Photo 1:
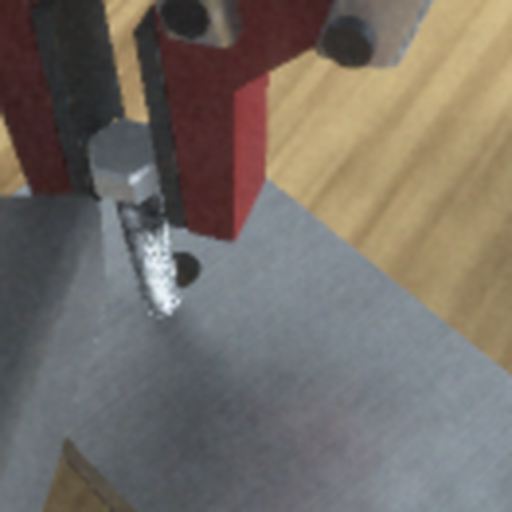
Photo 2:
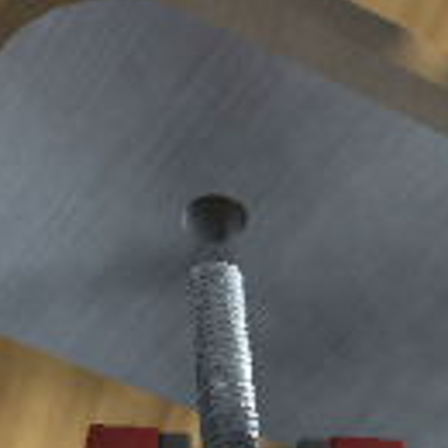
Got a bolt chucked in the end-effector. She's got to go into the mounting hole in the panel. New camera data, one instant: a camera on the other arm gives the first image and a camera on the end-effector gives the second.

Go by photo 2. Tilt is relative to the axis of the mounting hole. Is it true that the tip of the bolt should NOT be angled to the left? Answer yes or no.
yes
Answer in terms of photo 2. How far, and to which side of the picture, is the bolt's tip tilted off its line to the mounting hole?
2° to the left
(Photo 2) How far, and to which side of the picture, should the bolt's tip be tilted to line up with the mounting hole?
2° to the right
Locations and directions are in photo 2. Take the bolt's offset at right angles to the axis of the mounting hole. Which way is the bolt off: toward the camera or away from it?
Away from the camera, 6.0 mm.
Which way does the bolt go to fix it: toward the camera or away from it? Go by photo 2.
Toward the camera, 6.0 mm.
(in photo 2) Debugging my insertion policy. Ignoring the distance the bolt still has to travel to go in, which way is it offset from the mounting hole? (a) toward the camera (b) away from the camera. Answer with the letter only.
b
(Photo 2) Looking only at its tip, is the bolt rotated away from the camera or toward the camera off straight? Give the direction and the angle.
Toward the camera, 6°
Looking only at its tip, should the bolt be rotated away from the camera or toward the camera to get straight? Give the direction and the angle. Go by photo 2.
Away from the camera, 6°
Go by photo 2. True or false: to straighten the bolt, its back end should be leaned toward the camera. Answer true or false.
true
